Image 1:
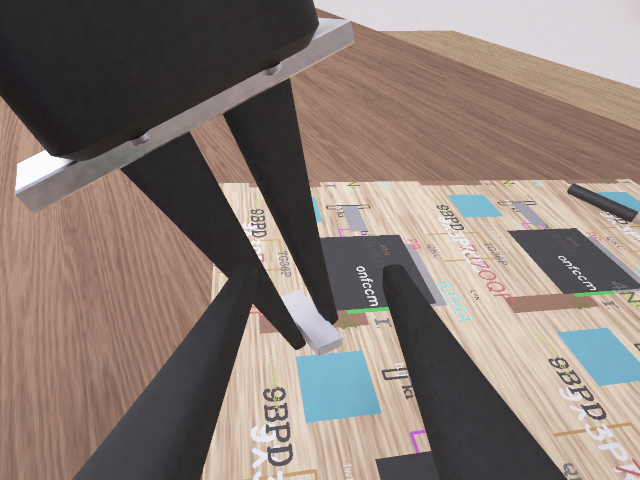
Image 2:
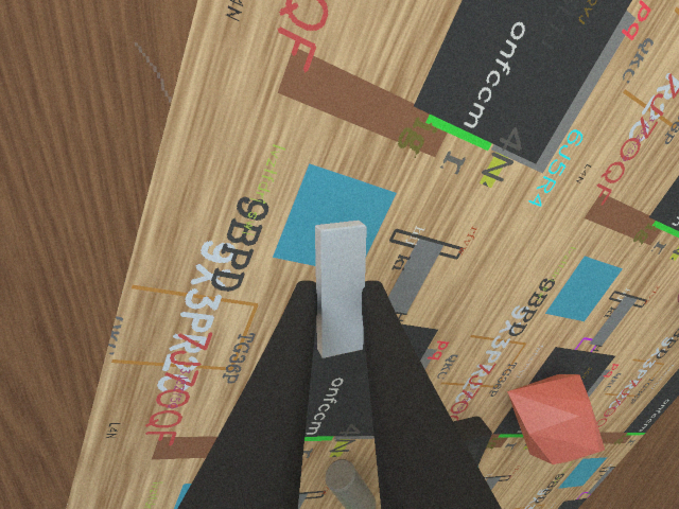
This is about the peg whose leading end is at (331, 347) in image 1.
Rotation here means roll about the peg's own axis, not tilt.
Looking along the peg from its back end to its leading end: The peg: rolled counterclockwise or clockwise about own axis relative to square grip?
Counterclockwise
